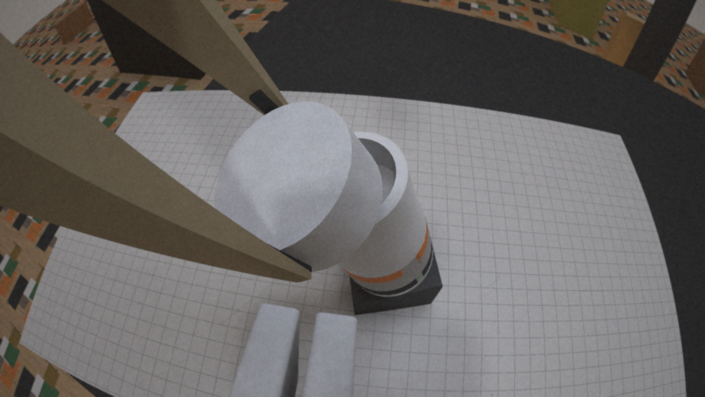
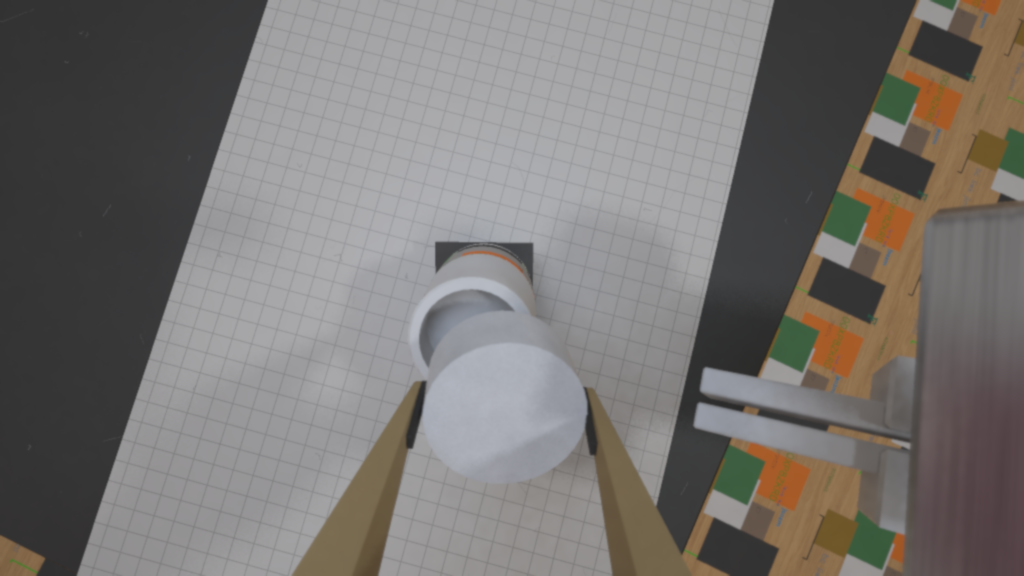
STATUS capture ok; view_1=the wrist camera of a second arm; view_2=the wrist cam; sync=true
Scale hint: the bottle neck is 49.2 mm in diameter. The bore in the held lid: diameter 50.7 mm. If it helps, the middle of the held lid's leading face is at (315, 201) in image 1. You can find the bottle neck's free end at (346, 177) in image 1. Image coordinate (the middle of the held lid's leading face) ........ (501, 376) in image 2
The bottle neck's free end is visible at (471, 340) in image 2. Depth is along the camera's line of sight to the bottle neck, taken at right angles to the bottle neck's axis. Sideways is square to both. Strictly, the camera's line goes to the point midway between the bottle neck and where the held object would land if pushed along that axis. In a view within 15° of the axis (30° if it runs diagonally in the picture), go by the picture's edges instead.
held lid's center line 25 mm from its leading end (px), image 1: (276, 171)
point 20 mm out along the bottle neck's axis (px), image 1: (329, 146)
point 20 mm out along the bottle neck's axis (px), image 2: (467, 359)
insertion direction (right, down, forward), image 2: [0.00, -0.20, 0.98]
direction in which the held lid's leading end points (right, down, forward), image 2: [-0.09, -0.34, 0.94]
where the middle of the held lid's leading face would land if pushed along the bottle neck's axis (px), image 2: (501, 370)
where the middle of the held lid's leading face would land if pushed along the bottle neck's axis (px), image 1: (320, 209)

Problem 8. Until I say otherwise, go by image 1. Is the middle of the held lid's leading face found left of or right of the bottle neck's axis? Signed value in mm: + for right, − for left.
-15

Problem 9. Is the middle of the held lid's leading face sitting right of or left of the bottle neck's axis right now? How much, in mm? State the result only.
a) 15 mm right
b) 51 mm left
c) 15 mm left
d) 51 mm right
c

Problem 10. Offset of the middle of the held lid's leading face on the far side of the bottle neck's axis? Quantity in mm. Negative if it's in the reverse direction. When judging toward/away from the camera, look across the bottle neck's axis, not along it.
-6
